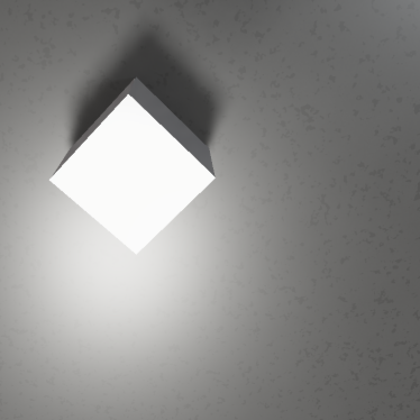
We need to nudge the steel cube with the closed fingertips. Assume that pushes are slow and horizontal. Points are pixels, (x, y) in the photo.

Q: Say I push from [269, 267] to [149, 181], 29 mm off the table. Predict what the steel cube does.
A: It slides along with almost no turn.
